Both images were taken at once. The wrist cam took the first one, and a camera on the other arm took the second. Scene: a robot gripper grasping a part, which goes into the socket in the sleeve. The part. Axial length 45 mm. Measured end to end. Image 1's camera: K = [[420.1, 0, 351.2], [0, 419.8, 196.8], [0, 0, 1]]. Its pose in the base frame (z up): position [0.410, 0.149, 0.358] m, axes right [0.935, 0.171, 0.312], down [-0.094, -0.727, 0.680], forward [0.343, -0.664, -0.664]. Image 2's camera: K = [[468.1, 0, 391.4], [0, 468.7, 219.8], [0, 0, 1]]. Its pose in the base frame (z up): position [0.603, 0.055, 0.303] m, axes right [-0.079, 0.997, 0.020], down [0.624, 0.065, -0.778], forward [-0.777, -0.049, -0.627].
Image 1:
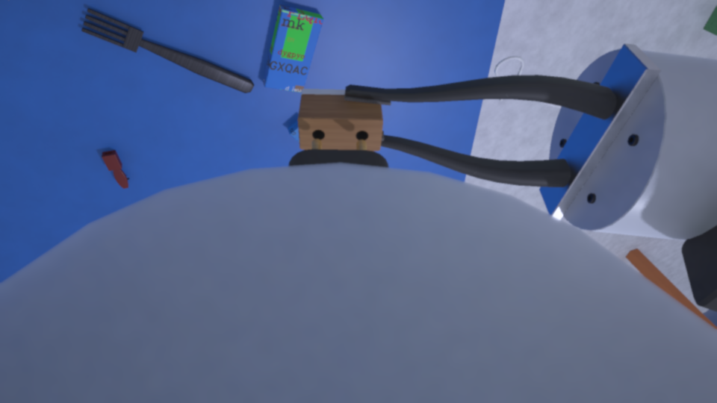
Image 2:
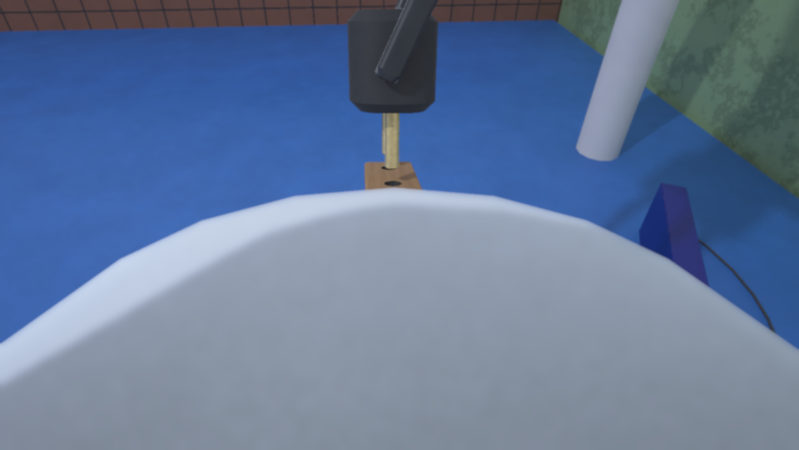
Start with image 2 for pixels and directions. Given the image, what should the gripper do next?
It's lined up and straight, so slide it straight in.

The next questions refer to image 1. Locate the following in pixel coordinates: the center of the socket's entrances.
(340, 135)

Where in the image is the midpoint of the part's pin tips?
(339, 142)

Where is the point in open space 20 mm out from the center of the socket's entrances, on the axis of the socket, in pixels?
(340, 165)

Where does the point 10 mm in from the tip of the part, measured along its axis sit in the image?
(338, 157)

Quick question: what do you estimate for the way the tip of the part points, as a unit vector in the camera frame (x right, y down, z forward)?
[-0.01, -0.70, 0.71]

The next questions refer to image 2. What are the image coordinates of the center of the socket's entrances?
(390, 175)

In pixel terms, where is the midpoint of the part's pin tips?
(389, 160)

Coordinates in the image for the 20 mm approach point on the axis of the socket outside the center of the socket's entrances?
(391, 114)

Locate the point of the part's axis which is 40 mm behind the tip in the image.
(390, 30)

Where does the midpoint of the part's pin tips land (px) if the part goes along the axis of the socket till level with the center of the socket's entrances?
(389, 174)

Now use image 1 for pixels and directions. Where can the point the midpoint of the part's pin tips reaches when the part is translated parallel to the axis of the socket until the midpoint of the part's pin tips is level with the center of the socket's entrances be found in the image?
(339, 135)
